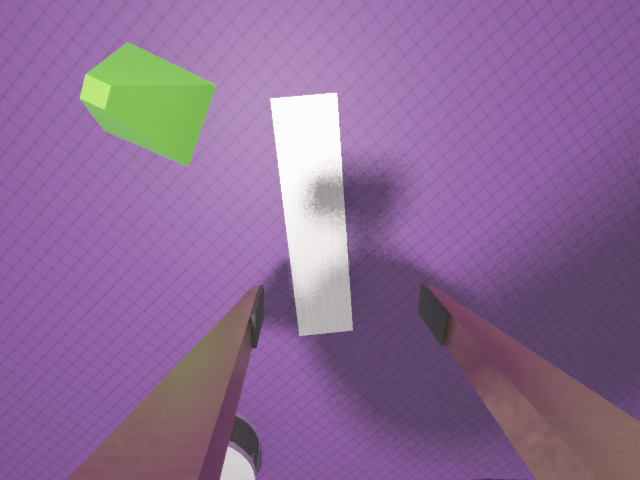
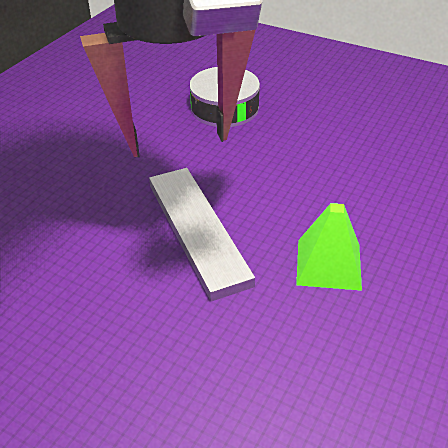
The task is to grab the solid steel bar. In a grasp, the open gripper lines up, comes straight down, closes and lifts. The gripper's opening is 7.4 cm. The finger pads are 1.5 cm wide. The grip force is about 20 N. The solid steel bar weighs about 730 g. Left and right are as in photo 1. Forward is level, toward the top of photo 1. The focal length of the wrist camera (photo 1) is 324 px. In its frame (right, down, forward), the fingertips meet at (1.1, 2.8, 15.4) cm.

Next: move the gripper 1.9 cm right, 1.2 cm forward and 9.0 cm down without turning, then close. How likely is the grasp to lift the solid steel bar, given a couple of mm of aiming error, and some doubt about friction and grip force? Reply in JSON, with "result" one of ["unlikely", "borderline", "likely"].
{"result": "unlikely"}
